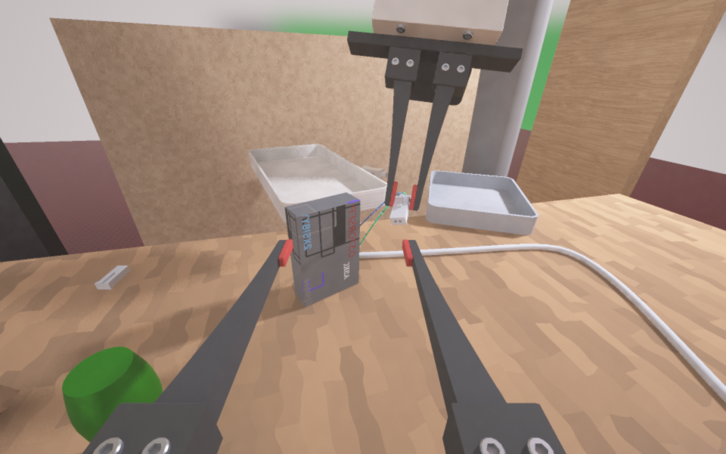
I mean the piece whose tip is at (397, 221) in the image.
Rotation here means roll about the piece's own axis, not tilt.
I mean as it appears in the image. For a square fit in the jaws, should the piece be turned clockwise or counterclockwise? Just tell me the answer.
Clockwise
